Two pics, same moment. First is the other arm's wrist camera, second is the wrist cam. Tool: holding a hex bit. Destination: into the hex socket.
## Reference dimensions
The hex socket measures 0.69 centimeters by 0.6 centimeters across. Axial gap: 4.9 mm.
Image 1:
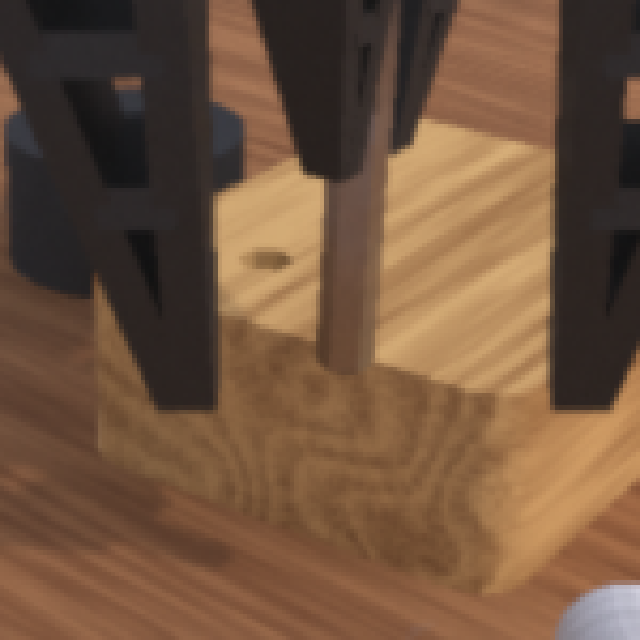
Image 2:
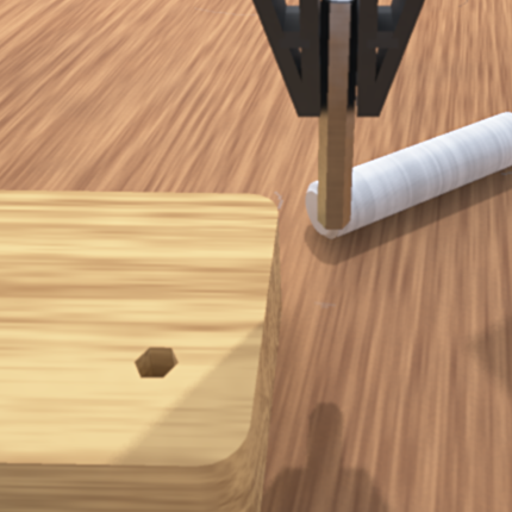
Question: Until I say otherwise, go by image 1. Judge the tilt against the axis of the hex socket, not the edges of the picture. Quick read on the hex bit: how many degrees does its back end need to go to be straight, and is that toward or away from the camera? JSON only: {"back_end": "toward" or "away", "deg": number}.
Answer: {"back_end": "away", "deg": 2}
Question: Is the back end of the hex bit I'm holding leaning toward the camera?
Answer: Yes.
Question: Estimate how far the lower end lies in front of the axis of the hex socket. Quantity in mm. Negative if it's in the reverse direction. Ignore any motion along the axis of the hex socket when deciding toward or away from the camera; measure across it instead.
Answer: 38.1
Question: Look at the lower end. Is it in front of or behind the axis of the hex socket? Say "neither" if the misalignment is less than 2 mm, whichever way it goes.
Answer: in front
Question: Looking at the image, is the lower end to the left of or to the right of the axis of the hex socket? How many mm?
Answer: right, 9.1 mm
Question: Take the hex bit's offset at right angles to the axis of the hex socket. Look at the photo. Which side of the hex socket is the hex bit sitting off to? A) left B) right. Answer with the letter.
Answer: B
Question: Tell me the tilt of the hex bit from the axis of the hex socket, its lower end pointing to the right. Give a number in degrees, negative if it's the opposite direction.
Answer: -1
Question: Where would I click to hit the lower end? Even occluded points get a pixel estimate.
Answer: (344, 364)
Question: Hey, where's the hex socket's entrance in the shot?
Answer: (265, 259)
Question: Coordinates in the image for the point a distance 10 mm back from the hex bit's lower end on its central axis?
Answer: (349, 277)
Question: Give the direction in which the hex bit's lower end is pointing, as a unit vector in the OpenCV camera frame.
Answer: [-0.07, 0.87, 0.48]
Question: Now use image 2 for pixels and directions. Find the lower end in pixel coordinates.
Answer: (333, 222)
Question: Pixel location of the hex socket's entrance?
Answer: (156, 362)
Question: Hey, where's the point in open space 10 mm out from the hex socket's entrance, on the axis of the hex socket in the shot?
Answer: (148, 315)
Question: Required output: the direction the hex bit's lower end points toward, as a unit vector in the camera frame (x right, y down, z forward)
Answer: [-0.03, 0.88, 0.47]
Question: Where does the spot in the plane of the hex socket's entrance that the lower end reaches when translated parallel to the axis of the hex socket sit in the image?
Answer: (333, 242)
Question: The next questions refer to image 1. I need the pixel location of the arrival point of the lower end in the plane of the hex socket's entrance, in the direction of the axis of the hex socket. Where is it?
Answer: (342, 405)
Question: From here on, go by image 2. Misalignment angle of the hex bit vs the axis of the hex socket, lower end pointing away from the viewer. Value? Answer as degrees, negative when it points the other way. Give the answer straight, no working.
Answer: -2
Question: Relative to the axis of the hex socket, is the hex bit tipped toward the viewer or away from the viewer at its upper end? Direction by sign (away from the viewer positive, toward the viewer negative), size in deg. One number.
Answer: 2
